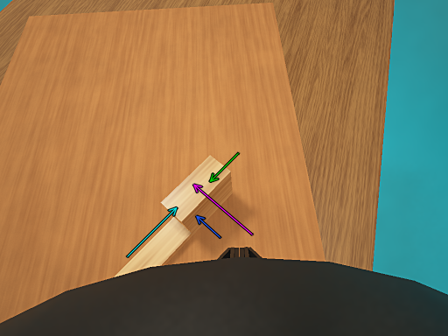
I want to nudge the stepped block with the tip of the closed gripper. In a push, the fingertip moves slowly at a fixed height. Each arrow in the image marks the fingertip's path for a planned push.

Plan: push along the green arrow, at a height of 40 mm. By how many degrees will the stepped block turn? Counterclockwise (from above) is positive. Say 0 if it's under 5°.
0
